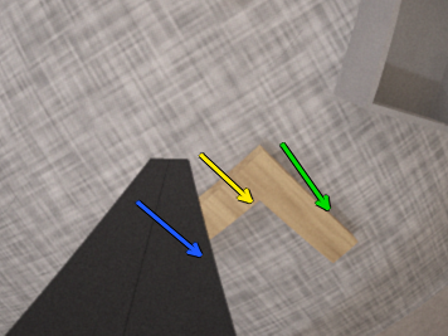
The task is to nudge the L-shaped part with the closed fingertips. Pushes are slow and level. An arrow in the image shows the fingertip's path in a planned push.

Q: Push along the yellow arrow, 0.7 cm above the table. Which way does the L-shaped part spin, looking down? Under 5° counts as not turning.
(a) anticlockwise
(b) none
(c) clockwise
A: b
